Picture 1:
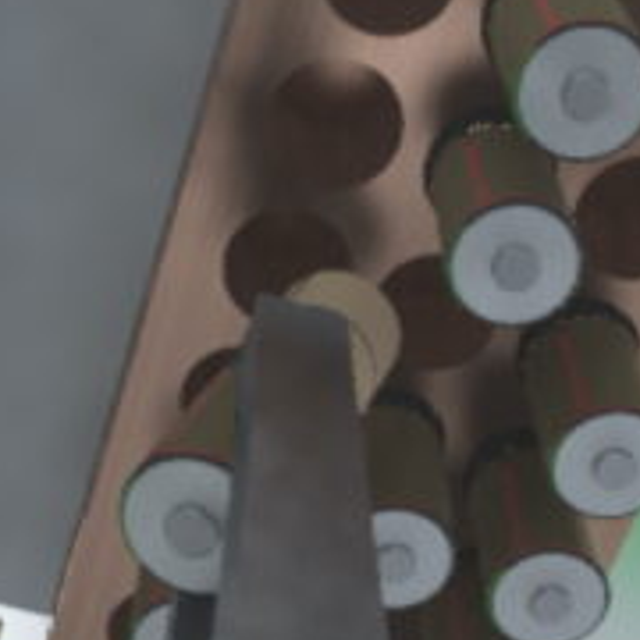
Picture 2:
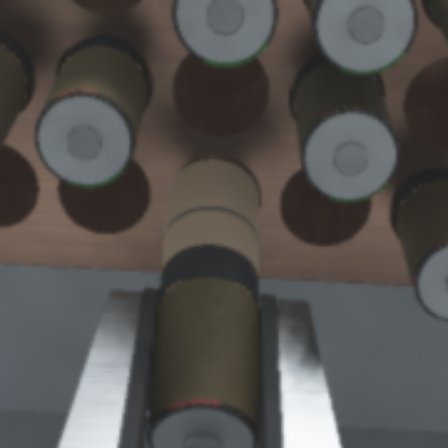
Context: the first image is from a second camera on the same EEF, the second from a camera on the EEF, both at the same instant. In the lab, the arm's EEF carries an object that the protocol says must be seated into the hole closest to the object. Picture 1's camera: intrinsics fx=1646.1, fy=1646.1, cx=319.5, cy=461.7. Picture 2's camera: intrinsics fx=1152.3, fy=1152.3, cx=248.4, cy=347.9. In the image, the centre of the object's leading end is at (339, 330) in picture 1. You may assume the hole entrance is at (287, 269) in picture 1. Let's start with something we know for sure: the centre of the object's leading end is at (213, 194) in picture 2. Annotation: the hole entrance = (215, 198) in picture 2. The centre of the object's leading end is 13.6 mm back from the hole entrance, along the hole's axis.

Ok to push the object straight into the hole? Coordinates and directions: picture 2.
No. Swing the object's back end 16° toward the camera, pivoting on its leading end. Shift the object 6.2 mm away from the camera. Then slide it straight in.
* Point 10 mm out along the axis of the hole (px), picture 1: (286, 304)
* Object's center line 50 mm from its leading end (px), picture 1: (193, 527)
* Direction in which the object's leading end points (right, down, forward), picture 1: [0.26, -0.41, 0.87]
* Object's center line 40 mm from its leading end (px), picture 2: (205, 383)
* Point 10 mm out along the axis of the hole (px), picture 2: (214, 222)
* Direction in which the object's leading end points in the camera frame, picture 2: [0.01, -0.72, 0.69]
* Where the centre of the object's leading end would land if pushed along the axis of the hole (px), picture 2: (215, 163)
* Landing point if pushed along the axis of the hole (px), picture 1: (337, 281)
